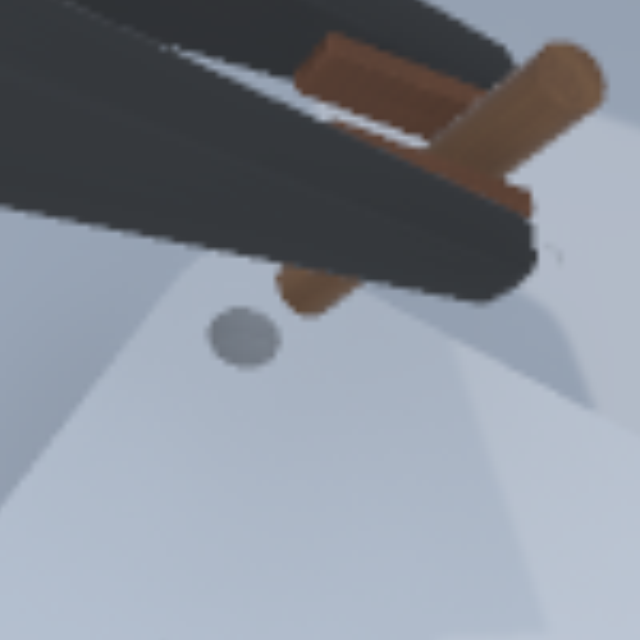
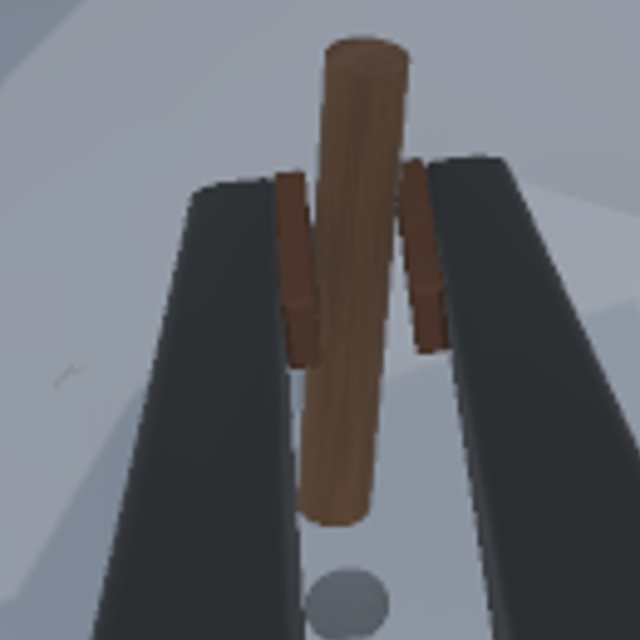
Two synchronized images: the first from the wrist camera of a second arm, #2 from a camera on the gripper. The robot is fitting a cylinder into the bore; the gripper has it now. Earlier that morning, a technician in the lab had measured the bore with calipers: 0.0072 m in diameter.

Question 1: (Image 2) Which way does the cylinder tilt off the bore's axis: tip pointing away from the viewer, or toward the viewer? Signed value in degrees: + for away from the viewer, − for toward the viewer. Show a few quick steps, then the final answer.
If it were straight, the cylinder would be seen about 31° from end-on
It's seen about 51° from end-on
Its tail end leans 51 - 31 = 20° away from the viewer, so its tip points toward the viewer
Final answer: -20
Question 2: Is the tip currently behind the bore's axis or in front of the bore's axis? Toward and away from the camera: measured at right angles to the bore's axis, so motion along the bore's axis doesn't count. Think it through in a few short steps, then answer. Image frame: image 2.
Image 2: tip at [333, 503], bore at [347, 605]
Image 1: tip at [305, 286], bore at [244, 337]
Let g be the gap along the axis, d the offset away from image 2's camera, and s the offset to the right in image 2
s ≈ 0.1 mm
In image 2 it looks 8.5 mm out along the axis: 0.48 g + 0.88 d = 8.5
In image 1 it looks 4.5 mm across the axis (right is positive): 0.97 d + 0.22 s = 4.5
Solving: g = 9.2 mm, d = 4.6 mm
Final answer: behind
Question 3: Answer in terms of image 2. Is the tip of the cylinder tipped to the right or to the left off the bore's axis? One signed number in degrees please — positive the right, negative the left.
-10
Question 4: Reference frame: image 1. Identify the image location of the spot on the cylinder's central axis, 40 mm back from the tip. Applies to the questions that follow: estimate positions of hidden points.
[556, 88]
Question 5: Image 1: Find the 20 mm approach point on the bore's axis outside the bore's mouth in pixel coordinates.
[274, 215]
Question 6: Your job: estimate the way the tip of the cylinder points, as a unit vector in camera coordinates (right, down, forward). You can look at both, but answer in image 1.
[-0.35, 0.37, 0.86]
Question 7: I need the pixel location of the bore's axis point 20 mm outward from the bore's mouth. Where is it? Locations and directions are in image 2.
[329, 483]
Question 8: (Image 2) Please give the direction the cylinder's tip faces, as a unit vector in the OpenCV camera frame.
[-0.11, 0.85, 0.51]
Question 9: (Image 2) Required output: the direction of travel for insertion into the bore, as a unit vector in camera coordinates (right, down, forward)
[0.00, 0.62, 0.79]
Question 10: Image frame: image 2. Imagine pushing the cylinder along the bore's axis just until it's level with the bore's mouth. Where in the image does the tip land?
[341, 558]
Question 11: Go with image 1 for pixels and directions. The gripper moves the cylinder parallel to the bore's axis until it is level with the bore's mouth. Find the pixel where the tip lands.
[289, 340]
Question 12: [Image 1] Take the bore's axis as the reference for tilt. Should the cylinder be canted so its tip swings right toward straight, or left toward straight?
Right
